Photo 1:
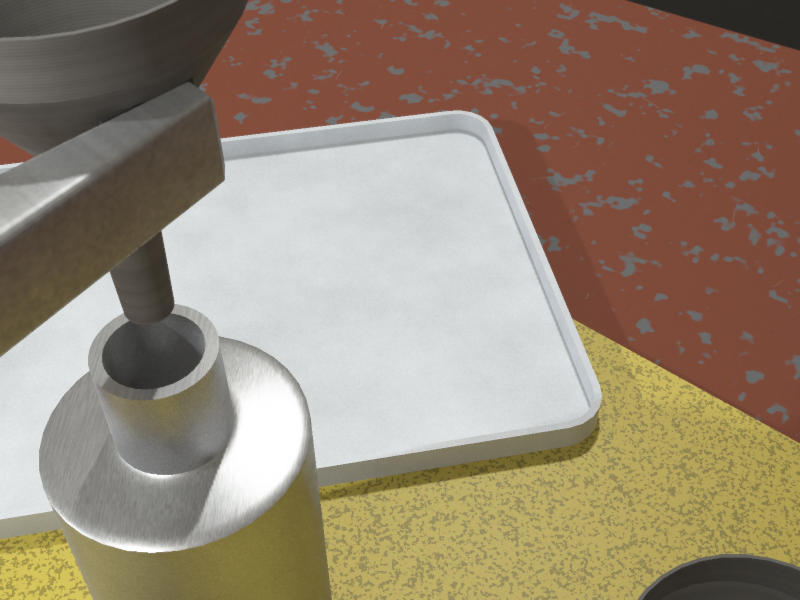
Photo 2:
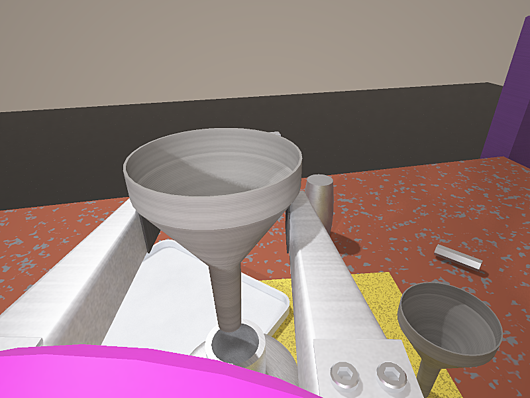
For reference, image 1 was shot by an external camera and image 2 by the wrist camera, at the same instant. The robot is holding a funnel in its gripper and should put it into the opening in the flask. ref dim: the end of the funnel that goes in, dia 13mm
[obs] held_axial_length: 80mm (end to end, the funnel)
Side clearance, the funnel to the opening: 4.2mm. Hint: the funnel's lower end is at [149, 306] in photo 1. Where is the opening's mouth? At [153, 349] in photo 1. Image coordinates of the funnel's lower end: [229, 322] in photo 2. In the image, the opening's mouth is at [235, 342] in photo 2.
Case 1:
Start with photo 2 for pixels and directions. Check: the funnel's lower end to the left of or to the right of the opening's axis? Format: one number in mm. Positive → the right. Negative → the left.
-1.7

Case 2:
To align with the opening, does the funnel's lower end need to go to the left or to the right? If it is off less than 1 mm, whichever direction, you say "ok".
right

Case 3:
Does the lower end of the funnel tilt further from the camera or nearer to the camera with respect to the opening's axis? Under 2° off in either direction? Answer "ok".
ok

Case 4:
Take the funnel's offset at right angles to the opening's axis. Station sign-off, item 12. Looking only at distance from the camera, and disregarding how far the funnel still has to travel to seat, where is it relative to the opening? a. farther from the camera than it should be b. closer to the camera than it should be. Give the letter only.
a

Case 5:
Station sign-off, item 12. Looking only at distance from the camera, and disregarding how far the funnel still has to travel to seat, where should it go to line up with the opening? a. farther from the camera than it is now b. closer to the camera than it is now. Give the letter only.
b

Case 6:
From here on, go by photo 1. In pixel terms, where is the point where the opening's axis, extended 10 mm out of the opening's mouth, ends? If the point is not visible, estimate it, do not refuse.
[145, 317]

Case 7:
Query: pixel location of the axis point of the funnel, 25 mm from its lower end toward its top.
[124, 214]

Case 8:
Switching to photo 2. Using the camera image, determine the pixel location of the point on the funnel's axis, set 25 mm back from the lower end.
[226, 280]

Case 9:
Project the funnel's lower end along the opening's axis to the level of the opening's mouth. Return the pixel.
[231, 337]

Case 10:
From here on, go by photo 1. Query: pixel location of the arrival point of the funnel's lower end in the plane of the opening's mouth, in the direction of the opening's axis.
[157, 338]
